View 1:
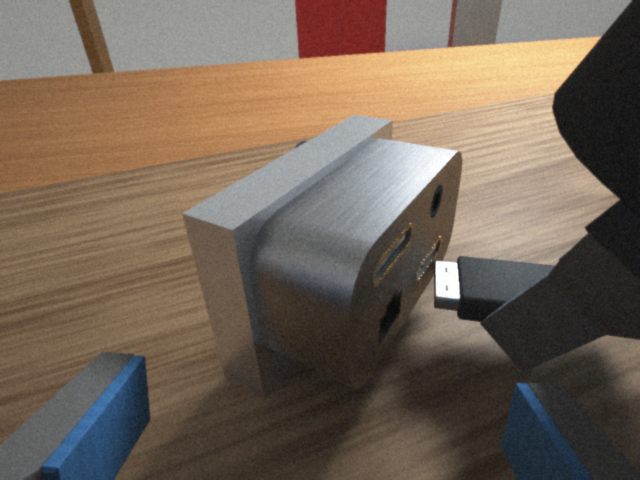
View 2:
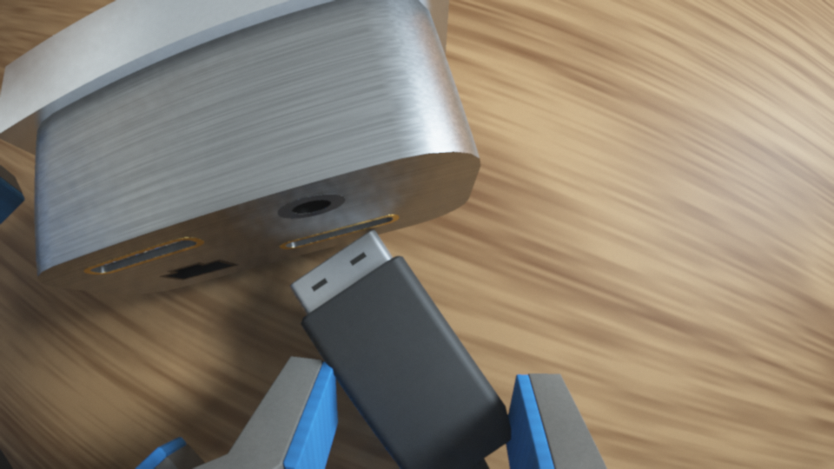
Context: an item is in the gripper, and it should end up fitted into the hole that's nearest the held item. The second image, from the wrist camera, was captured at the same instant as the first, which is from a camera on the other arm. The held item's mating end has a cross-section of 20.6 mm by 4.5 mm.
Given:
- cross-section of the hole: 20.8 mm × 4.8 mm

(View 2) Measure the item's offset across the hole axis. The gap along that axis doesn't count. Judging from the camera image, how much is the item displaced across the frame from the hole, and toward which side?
2.5 mm toward the left
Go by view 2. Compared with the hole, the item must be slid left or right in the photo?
Right
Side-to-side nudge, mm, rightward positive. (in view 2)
2.5 mm
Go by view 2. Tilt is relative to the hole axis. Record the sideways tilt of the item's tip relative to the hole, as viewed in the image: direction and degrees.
Left, 19°
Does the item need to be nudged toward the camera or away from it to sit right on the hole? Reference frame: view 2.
Toward it
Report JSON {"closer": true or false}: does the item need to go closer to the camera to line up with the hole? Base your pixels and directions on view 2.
{"closer": true}
